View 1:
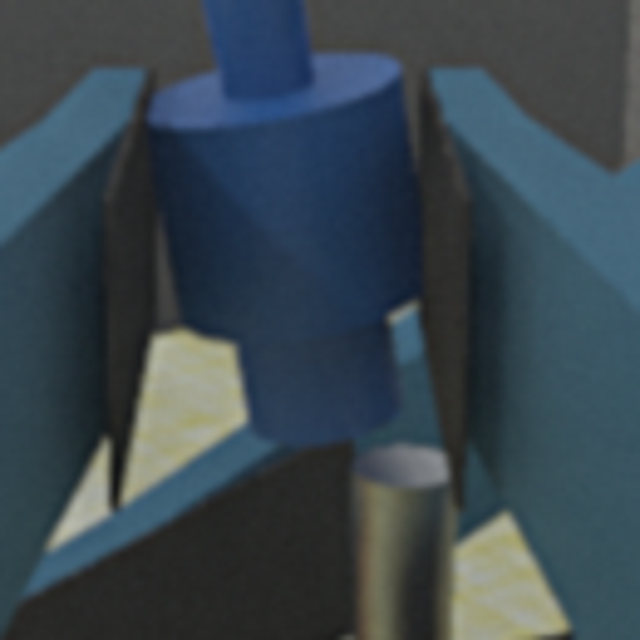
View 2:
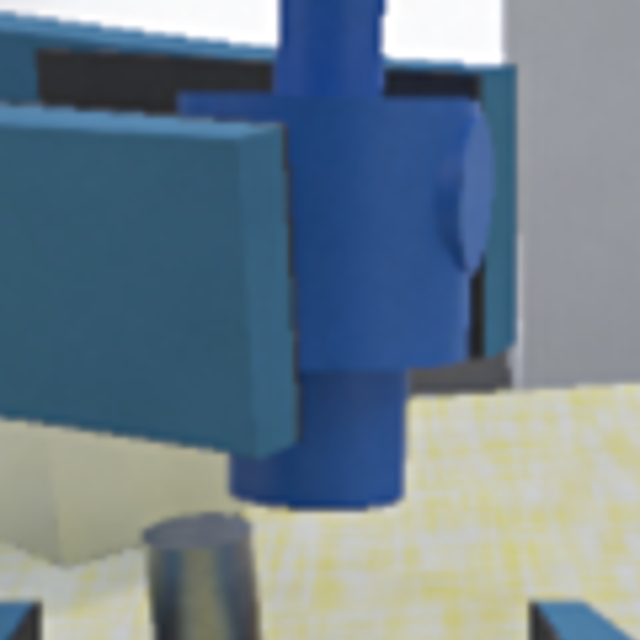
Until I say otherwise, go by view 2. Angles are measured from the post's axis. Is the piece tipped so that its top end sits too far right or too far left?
right
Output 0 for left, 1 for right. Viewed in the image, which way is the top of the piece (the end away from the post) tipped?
1
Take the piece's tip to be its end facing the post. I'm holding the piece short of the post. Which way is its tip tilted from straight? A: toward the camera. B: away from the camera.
A
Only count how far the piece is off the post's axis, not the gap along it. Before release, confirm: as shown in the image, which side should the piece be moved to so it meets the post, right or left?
Left
